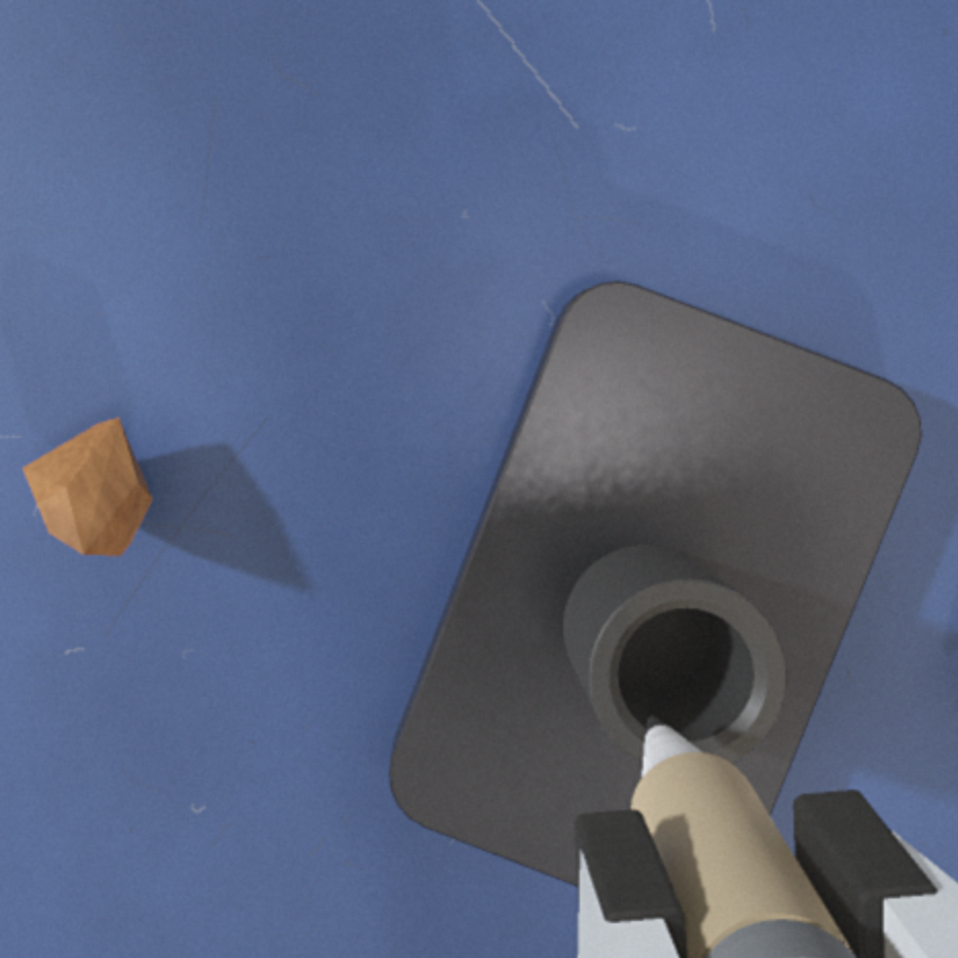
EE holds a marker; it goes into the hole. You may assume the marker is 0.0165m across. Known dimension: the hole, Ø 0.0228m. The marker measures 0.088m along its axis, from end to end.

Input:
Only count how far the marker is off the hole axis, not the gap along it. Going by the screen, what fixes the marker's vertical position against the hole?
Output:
Bring it higher
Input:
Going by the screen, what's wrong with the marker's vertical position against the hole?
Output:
It's low
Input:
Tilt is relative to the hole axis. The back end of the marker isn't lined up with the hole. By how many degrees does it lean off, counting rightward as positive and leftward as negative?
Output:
-2°
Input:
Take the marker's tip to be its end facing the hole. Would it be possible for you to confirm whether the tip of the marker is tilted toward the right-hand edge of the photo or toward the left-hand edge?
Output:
It is tilted toward the right-hand edge.
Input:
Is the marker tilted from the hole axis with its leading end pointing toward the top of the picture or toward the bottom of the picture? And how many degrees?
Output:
up, 2°
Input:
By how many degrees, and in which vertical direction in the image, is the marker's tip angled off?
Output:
2° up
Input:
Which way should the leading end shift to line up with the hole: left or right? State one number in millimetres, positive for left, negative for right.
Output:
-7.1
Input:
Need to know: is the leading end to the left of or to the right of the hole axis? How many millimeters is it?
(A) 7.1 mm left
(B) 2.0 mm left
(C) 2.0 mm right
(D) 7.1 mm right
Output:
A
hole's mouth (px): [688, 677]
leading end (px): [652, 721]
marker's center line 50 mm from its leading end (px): [715, 859]
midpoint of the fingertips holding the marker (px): [720, 874]
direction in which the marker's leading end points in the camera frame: [0.07, -0.08, 0.99]
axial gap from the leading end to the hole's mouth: 6.3 mm
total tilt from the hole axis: 3°
